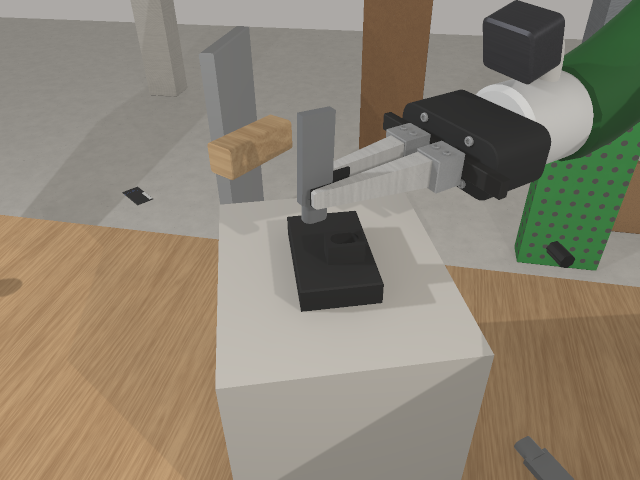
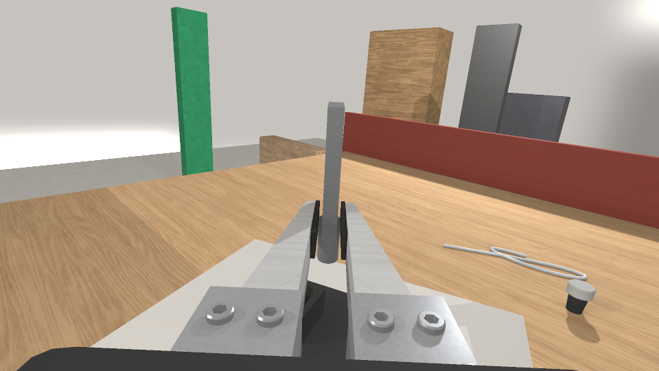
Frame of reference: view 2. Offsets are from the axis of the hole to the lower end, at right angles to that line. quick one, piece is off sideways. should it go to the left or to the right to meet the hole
to the left
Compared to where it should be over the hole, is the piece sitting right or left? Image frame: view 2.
right
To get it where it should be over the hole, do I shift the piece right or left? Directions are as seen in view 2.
left
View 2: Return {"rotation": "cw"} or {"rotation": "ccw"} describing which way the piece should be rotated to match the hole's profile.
{"rotation": "cw"}
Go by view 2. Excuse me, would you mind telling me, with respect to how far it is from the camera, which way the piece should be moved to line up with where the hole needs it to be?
Nearer the camera
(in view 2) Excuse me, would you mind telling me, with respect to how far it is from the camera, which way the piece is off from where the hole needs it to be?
Too far from the camera
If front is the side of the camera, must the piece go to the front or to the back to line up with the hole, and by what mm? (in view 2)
To the front, 11.3 mm.
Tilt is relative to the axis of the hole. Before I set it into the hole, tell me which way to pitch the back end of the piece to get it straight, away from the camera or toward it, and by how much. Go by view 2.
Away from the camera by 2°
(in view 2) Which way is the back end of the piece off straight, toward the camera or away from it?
Toward the camera, by 2°.
